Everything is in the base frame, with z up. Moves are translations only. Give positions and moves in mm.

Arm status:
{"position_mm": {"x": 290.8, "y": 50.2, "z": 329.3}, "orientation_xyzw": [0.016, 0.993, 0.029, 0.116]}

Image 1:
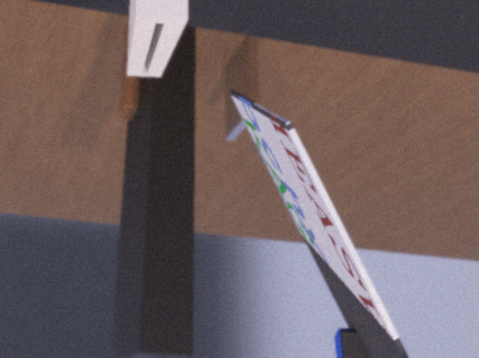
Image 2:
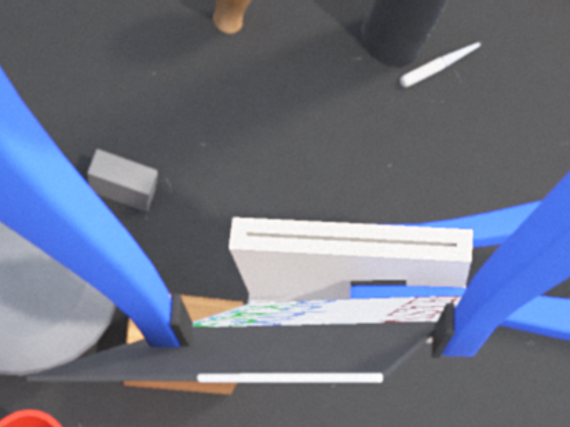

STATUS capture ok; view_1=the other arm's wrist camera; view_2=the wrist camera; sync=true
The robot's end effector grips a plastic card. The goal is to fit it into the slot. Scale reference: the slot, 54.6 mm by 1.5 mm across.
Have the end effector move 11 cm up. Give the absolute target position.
{"x": 290.8, "y": 50.2, "z": 439.3}
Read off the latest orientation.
[0.016, 0.993, 0.029, 0.116]
